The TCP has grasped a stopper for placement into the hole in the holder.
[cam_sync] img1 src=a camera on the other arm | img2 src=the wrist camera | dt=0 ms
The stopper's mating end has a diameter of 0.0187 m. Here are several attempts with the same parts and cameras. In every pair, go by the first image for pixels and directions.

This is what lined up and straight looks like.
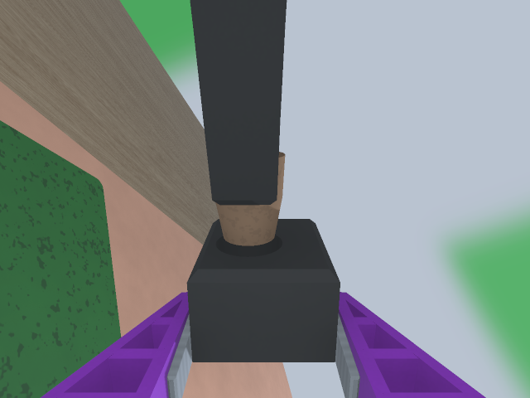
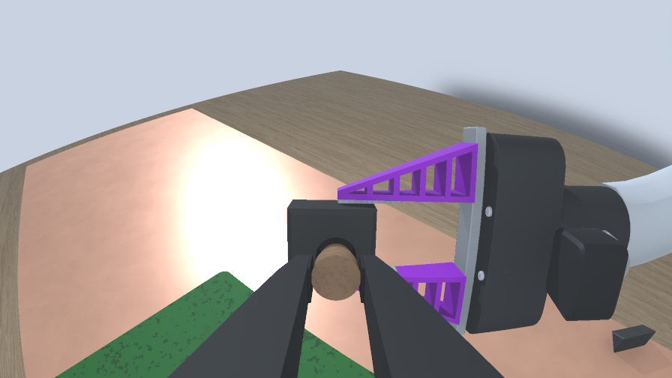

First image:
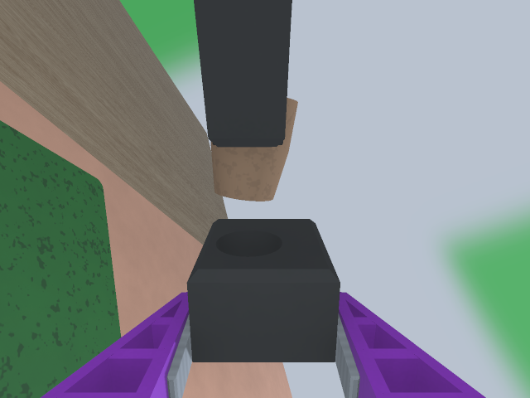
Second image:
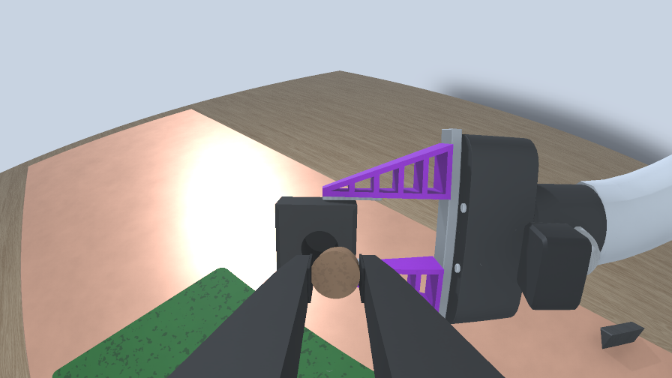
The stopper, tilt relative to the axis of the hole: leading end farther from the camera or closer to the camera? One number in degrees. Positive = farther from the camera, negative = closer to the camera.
-5

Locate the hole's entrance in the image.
(249, 242)

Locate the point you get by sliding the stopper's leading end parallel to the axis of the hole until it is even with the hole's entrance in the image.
(245, 257)

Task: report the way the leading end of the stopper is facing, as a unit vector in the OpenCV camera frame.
[-0.13, 0.98, 0.18]
